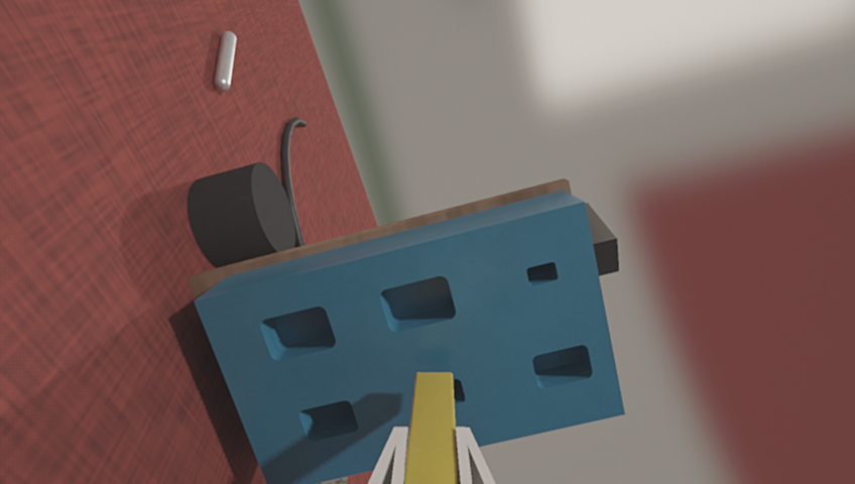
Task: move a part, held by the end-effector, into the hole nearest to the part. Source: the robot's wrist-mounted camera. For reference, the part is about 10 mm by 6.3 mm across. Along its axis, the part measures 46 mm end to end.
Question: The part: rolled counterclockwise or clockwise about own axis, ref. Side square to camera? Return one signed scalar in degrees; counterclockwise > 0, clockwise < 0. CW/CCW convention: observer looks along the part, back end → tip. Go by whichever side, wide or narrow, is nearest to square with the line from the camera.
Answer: +2
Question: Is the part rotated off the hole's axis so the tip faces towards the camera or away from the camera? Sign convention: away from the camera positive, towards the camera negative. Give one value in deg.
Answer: +3
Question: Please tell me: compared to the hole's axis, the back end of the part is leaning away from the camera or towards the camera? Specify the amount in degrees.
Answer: 3° towards
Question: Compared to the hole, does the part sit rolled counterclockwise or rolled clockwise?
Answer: Clockwise
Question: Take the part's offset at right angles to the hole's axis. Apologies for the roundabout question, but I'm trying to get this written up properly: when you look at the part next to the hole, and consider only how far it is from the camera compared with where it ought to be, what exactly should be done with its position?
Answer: Move it farther from the camera
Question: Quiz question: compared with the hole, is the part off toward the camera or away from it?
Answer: Toward it
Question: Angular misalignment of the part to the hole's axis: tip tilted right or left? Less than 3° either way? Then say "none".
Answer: none
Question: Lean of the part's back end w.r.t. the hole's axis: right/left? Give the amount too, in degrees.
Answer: 1° left
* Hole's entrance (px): (443, 394)
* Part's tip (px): (434, 382)
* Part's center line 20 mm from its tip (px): (432, 423)
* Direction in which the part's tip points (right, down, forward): [0.03, -0.19, 0.98]
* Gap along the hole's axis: 8 mm
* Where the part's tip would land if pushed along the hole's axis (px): (434, 368)
